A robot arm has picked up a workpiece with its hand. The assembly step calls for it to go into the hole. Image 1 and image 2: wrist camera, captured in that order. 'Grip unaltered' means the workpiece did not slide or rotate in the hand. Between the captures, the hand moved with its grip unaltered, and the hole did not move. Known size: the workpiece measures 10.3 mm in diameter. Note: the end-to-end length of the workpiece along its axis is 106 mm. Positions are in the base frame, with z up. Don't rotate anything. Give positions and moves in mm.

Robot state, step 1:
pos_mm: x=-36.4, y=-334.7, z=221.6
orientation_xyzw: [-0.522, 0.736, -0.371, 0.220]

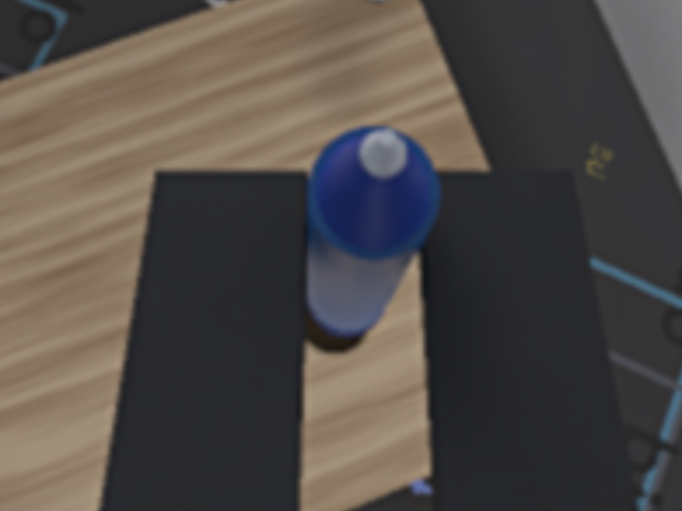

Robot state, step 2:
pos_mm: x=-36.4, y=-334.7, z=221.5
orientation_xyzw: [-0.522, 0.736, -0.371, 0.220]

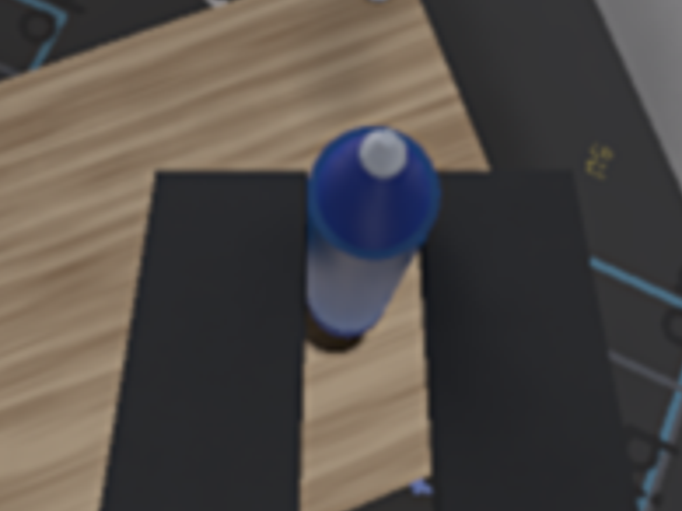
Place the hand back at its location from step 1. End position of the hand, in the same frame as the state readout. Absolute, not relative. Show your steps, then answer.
Now at x=-36.4, y=-334.7, z=221.5
Move by x=0.0, y=0.0, z=0.1
x: -36.4 + 0.0 = -36.4
y: -334.7 + 0.0 = -334.7
z: 221.5 + 0.1 = 221.6
Answer: x=-36.4, y=-334.7, z=221.6
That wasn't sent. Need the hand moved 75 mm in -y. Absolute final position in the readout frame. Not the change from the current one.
x=-36.4, y=-409.7, z=221.5
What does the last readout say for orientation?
[-0.522, 0.736, -0.371, 0.220]
